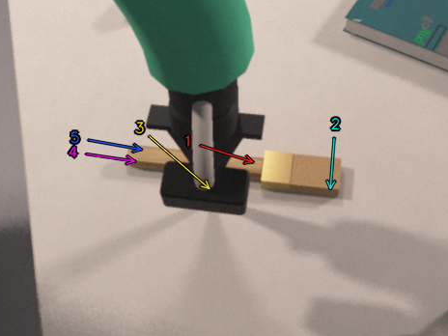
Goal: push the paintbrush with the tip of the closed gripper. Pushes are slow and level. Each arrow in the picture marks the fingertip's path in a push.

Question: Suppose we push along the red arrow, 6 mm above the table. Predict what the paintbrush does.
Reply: It slides along with almost no turn.
